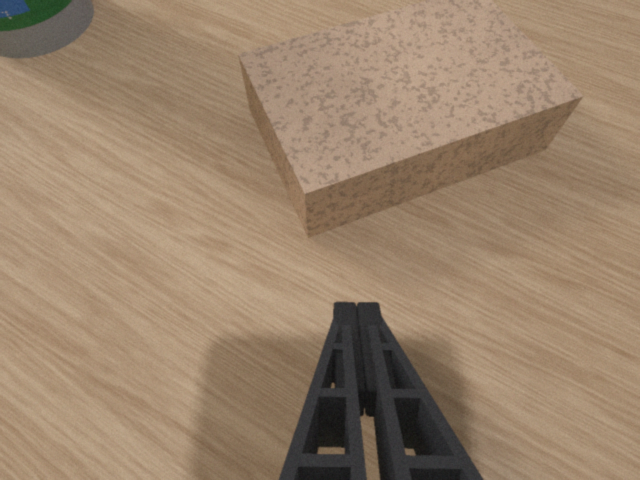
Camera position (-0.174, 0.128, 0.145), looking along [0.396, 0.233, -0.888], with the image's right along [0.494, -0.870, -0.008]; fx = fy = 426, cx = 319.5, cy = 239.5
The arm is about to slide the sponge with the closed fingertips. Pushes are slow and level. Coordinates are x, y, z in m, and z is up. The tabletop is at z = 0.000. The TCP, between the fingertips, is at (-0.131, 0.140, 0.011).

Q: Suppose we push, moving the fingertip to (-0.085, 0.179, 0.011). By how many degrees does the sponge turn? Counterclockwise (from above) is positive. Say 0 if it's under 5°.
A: -17
